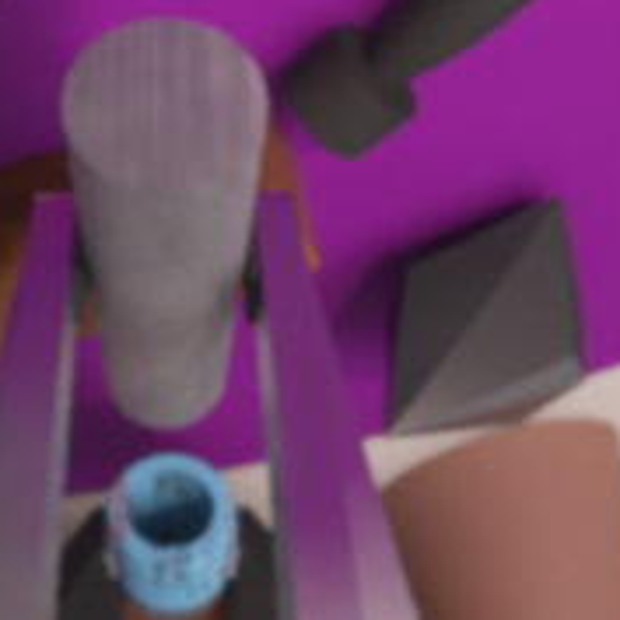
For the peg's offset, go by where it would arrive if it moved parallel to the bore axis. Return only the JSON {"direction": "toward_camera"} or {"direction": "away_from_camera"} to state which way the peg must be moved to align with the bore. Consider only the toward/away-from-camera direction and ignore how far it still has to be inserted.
{"direction": "away_from_camera"}
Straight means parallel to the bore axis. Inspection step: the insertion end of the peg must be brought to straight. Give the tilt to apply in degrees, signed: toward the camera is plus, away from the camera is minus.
11°
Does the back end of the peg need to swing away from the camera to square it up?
Yes
